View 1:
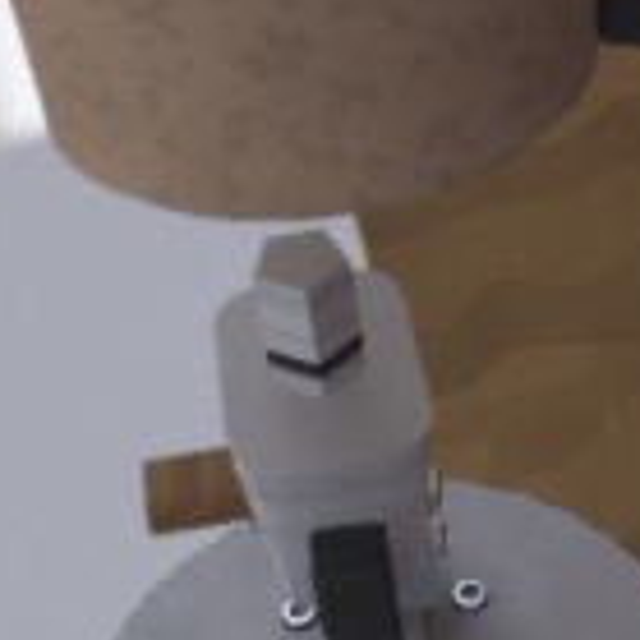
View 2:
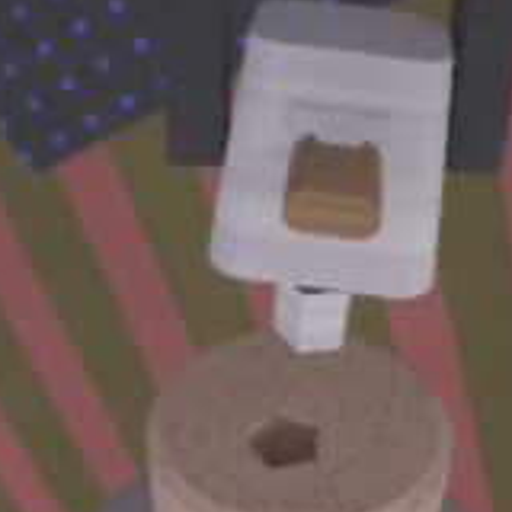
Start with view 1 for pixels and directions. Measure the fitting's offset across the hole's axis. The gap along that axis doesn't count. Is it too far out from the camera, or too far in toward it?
Too far out from the camera, 2.6 mm.
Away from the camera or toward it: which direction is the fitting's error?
Away from the camera.
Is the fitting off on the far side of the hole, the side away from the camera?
Yes
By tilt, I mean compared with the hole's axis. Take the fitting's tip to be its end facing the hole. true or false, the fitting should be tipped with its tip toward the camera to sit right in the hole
false
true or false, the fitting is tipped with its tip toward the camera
true
